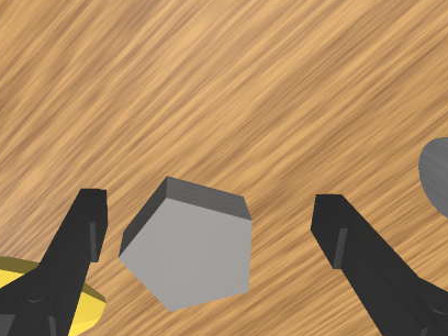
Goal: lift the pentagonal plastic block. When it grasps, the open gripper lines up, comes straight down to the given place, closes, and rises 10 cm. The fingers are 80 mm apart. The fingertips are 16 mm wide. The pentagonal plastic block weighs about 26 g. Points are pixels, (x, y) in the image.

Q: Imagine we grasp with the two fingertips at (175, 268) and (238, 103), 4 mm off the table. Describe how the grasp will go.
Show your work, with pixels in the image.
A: Way in: a finger hits the pentagonal plastic block at (193, 295).
Answer: A finger hits the pentagonal plastic block on the way in.
